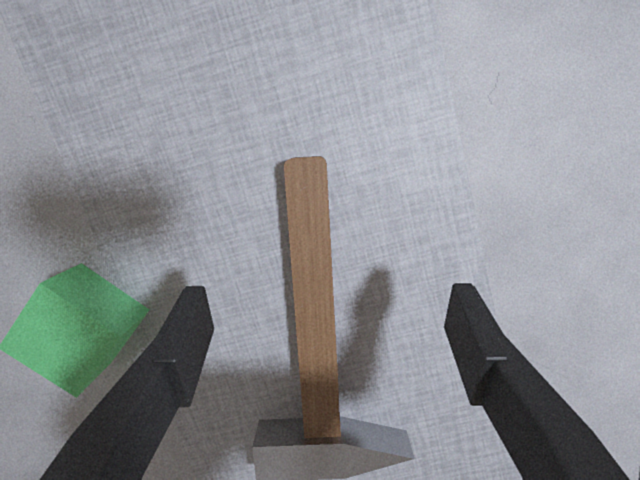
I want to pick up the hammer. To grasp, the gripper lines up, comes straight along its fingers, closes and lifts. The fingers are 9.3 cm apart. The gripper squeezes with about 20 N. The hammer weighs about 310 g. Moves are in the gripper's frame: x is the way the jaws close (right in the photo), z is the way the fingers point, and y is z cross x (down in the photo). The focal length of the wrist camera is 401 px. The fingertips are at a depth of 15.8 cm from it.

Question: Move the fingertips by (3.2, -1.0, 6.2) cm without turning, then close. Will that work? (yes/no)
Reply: no
